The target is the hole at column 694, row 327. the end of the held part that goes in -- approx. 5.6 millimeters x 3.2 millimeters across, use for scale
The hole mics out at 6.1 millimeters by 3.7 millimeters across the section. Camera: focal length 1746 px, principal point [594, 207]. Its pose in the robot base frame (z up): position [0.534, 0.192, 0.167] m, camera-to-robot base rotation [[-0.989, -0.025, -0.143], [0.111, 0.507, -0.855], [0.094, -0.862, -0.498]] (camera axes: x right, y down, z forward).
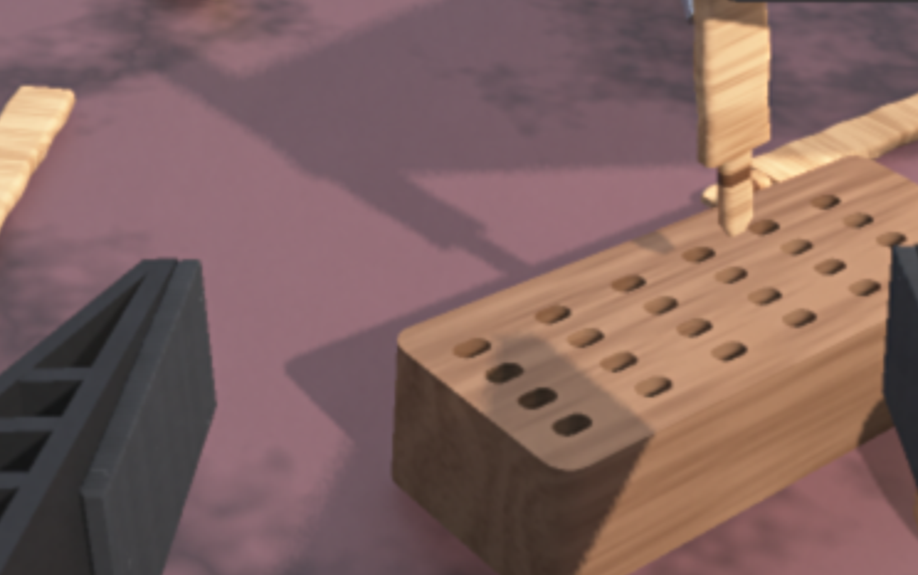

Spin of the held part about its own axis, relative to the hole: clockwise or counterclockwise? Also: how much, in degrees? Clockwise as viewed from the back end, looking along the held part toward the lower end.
Hard to tell from this view: probably between 17° clockwise and 11° counterclockwise. A closer look or another angle would help.
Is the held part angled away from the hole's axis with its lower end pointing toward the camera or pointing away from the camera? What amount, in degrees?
away, 10°
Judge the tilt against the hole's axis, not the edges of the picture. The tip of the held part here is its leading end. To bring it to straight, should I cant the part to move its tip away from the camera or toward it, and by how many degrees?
Tip toward the camera, 10°
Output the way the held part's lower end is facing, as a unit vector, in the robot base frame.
[-0.18, -0.13, -0.98]
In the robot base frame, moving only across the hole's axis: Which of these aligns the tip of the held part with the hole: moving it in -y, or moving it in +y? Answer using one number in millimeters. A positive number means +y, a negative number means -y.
+9.6
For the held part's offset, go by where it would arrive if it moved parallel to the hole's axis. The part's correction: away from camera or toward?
Toward the camera.
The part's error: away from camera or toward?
Away from the camera.
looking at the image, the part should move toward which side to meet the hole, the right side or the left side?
the left side
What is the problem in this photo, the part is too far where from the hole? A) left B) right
B
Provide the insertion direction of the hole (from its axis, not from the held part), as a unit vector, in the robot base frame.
[0.00, 0.00, -1.00]
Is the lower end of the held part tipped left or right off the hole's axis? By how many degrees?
right, 8°
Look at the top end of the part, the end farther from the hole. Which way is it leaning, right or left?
Left
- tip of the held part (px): [735, 230]
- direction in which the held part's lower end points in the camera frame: [0.07, 0.78, 0.62]
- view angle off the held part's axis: 51°
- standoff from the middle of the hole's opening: 11.1 mm
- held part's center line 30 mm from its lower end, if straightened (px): [764, 48]
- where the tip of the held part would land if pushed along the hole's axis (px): [725, 292]
